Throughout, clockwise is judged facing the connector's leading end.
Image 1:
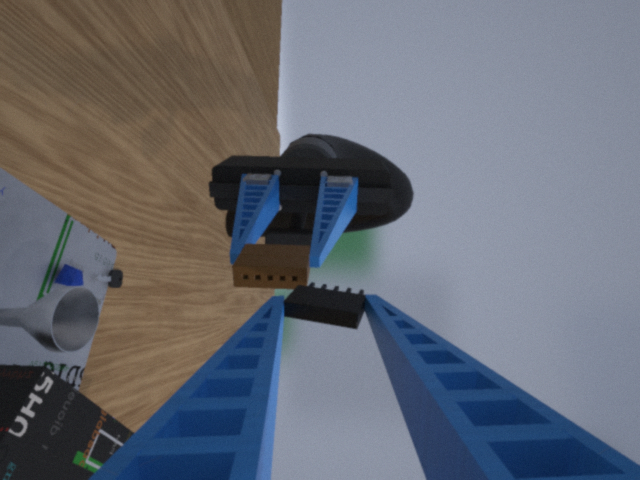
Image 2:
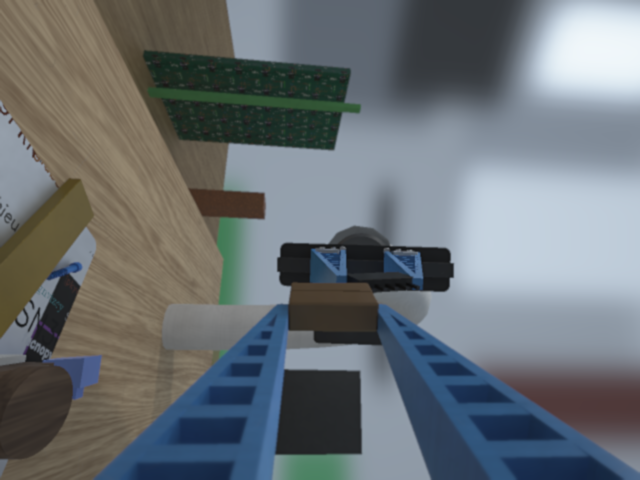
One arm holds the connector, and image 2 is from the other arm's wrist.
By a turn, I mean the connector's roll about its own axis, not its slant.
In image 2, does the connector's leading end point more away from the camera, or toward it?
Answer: toward

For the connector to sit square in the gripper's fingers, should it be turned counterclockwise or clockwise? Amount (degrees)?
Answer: clockwise, 2 degrees
